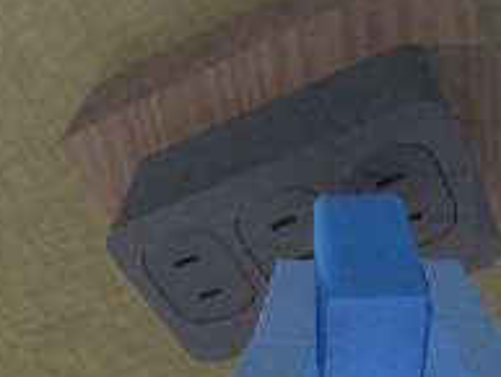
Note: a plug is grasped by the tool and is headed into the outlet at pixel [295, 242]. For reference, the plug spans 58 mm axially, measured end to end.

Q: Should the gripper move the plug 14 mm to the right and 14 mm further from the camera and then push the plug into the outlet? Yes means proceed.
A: No. That move goes the wrong way. Tilt the plug's back end 5° further from the camera, pivoting on its tip. Twist it 25° anticlockwise, as seen from its back end. Move the plug 14 mm to the left and 14 mm further from the camera. Then guide it straight in.

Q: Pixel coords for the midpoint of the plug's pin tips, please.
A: (351, 204)

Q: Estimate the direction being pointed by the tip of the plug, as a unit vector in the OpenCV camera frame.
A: [-0.03, -0.44, 0.90]

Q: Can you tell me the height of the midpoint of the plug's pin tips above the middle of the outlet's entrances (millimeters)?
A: 4

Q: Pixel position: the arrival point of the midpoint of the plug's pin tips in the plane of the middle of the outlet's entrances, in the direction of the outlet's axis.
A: (350, 197)
